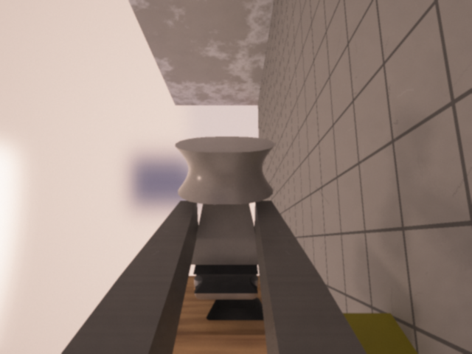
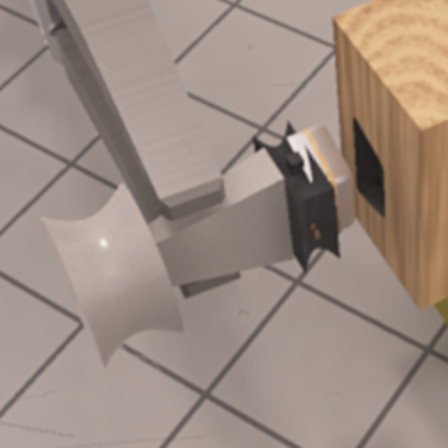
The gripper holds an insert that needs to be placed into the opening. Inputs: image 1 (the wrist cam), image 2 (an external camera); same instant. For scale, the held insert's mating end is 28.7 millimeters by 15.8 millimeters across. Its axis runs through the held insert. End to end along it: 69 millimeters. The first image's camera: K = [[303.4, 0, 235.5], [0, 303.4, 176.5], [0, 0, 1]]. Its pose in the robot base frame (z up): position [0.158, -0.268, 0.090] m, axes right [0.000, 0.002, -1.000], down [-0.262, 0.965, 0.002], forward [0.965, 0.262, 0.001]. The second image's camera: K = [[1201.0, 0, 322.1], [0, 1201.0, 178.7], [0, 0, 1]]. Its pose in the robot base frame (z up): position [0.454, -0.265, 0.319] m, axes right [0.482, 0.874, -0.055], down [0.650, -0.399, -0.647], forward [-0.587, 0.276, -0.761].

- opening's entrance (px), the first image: (237, 308)
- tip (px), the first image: (226, 288)
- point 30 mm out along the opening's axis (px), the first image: (237, 252)
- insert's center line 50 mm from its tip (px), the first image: (225, 188)
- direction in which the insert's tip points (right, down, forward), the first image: [0.00, 0.96, 0.29]
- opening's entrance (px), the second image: (369, 173)
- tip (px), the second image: (339, 179)
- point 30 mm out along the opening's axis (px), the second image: (261, 219)
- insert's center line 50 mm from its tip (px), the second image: (151, 260)
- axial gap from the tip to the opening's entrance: 9.3 mm
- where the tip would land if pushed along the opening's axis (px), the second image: (372, 165)
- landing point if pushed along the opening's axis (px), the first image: (227, 304)
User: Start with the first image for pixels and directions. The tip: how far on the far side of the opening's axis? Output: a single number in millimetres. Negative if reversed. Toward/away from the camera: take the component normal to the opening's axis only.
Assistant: 2.1
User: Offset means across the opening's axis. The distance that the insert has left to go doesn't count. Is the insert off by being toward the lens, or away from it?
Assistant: Away from the lens, 2.1 mm.
